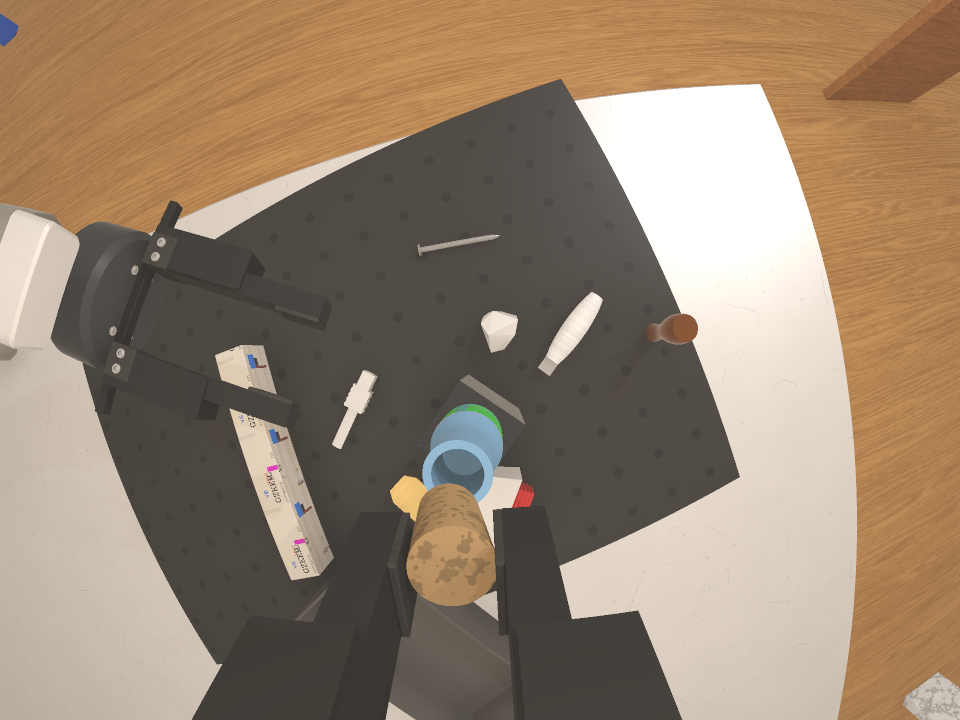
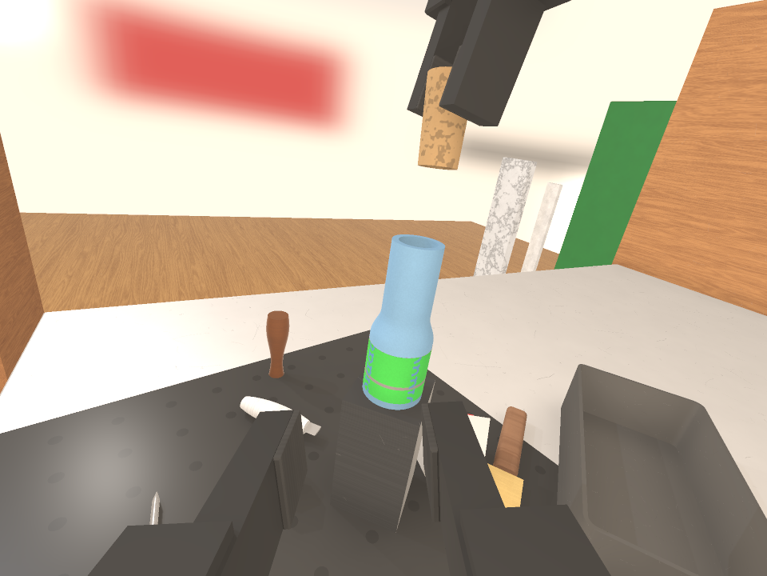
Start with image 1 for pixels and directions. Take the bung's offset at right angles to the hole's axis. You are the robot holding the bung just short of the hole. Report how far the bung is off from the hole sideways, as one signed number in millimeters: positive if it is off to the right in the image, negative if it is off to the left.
+1.0 mm
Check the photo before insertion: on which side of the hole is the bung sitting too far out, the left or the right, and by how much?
The right, 1.0 mm
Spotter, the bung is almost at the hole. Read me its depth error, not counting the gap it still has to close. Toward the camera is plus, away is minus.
-2.6 mm
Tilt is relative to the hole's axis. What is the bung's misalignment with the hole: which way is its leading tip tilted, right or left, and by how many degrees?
Left, 7 degrees
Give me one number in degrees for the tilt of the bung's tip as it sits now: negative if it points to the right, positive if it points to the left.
+7°
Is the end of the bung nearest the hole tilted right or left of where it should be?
left
